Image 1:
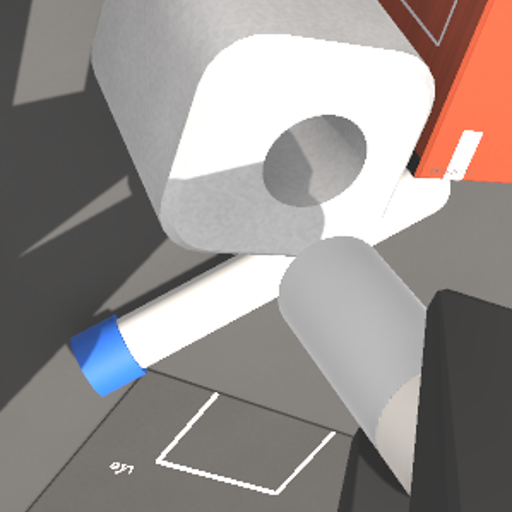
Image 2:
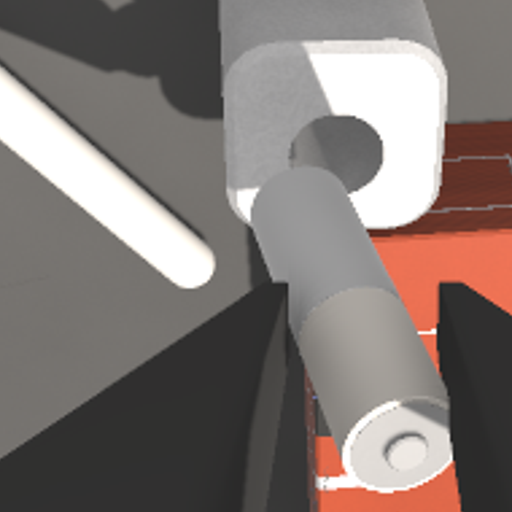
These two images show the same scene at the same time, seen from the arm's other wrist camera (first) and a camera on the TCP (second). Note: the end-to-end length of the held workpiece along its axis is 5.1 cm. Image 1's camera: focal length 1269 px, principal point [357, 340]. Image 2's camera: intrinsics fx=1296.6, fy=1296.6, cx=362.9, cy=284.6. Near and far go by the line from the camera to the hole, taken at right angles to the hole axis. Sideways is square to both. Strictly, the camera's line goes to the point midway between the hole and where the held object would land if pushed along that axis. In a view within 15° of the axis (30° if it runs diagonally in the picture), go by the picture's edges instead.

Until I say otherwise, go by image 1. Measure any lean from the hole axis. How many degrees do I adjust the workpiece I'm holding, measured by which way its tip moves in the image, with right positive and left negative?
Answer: 6°
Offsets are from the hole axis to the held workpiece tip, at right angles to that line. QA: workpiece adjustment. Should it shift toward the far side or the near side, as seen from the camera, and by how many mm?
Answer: Near side, 3.7 mm
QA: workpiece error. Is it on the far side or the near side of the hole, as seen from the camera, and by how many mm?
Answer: Far side, 3.7 mm
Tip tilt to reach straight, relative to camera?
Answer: 8° toward the camera.
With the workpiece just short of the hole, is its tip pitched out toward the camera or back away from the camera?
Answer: Back away from the camera
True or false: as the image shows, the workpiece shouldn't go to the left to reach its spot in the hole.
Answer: True
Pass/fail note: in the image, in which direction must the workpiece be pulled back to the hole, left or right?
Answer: Right
